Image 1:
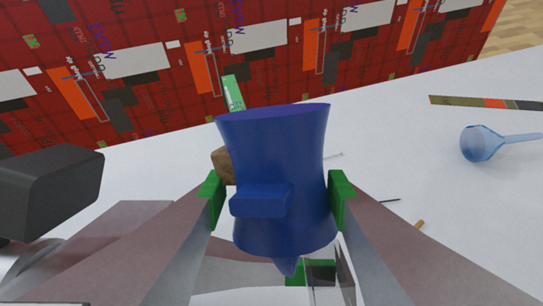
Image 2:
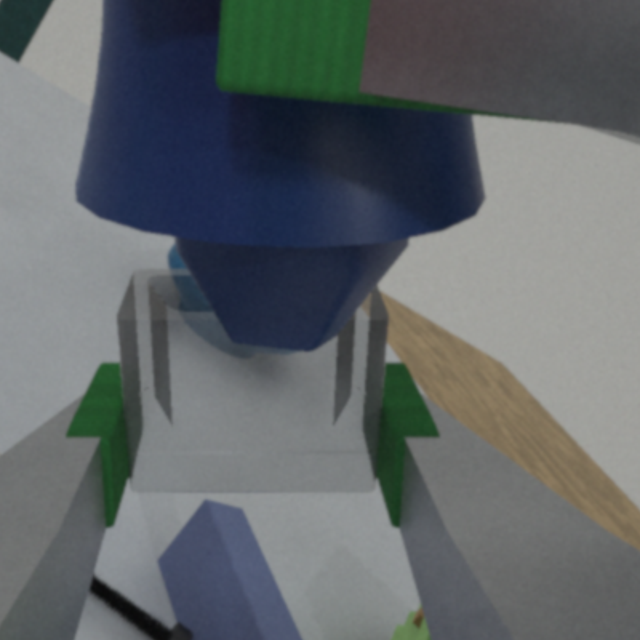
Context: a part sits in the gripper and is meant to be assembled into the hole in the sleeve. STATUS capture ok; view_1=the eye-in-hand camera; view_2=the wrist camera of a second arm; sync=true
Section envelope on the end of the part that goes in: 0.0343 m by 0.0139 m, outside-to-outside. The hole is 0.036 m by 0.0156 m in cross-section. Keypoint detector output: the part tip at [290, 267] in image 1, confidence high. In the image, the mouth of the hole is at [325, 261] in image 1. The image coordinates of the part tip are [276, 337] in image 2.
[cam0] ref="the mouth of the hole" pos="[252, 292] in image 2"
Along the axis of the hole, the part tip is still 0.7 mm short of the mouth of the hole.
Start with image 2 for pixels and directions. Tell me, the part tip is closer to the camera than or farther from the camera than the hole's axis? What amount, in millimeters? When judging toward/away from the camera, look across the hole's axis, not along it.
18.2 mm closer

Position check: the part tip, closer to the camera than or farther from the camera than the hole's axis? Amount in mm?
18.2 mm closer

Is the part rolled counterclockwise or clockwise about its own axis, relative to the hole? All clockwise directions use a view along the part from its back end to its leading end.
clockwise

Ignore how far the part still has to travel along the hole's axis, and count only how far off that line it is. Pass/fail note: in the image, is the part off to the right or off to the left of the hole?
Off to the right

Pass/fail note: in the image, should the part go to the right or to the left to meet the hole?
To the left
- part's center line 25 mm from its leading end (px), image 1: [284, 222]
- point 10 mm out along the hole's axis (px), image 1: [323, 243]
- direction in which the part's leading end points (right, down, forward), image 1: [0.11, 0.97, 0.23]
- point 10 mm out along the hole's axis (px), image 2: [252, 234]
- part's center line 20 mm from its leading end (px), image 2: [278, 201]
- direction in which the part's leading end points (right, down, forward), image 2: [-0.01, 0.92, 0.40]
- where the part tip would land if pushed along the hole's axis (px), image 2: [276, 341]
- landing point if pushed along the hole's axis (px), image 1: [290, 268]

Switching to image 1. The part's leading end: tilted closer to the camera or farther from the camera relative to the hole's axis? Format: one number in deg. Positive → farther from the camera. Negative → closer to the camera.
0
